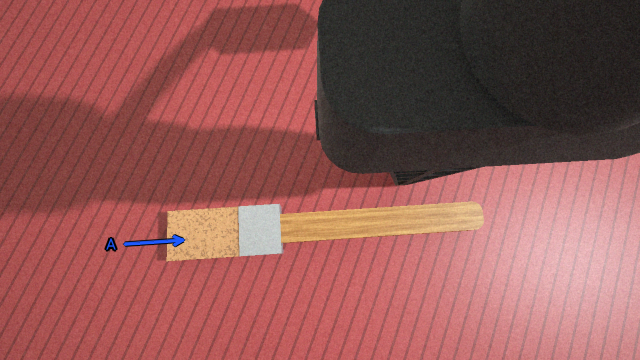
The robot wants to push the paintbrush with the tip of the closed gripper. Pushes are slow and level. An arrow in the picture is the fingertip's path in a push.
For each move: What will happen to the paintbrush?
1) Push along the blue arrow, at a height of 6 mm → It slides along with almost no turn.
